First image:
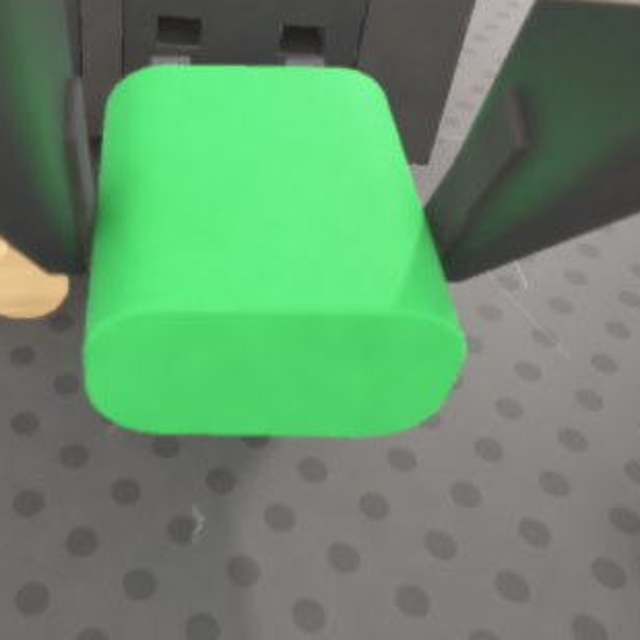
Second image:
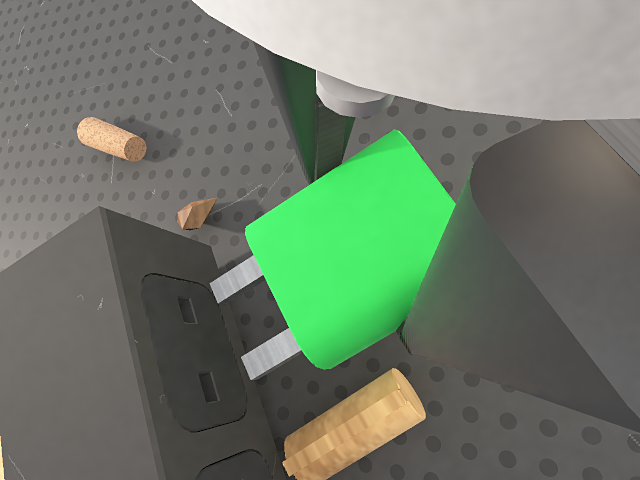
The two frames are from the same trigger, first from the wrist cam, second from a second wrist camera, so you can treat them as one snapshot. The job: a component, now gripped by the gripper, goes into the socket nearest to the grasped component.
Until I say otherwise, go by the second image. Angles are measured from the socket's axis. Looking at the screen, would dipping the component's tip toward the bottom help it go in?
No
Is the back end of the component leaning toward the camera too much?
No
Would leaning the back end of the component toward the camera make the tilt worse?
No
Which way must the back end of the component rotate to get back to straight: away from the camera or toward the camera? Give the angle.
Toward the camera, 6°
